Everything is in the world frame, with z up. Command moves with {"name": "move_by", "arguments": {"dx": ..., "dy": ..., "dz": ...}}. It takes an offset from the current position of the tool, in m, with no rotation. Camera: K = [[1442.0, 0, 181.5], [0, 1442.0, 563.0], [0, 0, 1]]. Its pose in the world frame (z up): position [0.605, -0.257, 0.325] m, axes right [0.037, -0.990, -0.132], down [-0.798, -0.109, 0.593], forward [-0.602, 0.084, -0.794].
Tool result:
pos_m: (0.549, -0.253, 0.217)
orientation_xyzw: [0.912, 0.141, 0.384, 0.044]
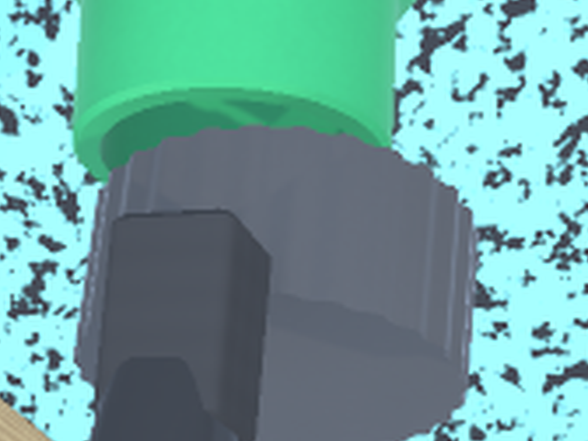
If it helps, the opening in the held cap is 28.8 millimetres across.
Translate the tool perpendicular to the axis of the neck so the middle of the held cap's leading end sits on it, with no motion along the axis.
{"name": "move_by", "arguments": {"dx": -0.002, "dy": 0.005, "dz": -0.001}}
